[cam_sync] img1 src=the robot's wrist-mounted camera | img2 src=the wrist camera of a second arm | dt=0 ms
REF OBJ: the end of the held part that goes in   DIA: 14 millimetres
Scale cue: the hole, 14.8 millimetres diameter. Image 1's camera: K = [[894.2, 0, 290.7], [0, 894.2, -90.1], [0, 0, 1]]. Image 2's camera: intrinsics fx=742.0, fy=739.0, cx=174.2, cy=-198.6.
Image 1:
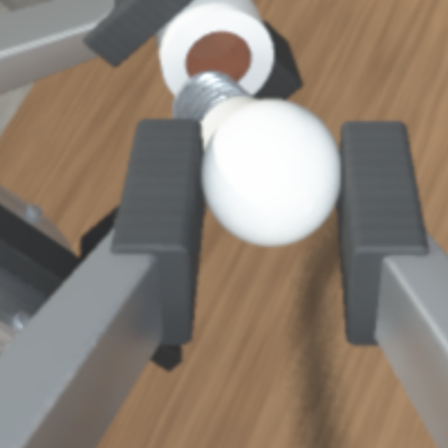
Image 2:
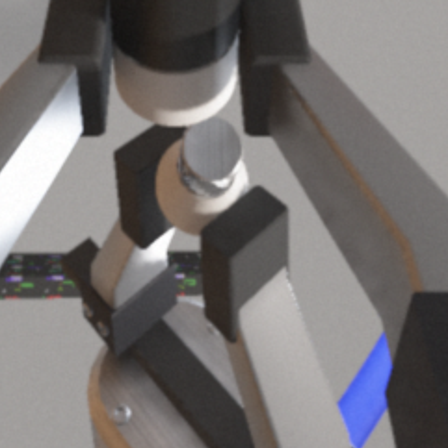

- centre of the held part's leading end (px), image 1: (205,104)
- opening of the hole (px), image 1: (218,60)
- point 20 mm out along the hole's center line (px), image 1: (234,111)
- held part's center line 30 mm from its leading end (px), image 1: (275,175)
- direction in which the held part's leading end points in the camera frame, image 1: [-0.46, -0.19, 0.87]
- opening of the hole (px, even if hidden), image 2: (174,70)
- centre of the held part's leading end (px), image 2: (212,147)
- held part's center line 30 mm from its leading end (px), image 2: (201,185)
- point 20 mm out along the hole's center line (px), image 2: (174,129)
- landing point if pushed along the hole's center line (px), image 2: (216,76)
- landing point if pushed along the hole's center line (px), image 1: (188,42)
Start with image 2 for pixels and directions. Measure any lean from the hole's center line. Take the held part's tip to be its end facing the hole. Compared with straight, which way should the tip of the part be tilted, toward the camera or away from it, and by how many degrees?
Away from the camera, 15°
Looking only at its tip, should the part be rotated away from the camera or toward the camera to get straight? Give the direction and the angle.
Away from the camera, 15°
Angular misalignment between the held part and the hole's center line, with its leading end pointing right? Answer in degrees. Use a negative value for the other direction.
4
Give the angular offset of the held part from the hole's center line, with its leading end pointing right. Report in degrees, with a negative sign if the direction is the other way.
4
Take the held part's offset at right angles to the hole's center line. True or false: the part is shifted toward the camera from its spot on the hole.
True
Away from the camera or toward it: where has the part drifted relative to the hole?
Toward it
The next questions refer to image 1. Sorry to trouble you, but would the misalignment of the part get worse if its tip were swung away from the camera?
Yes
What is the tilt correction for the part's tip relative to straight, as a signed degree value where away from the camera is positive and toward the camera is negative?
-5°
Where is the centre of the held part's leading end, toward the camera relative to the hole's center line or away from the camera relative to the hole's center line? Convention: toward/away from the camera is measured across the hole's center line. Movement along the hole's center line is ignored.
toward
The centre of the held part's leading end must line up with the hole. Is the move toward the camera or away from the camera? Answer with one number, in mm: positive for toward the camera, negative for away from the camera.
-6.6
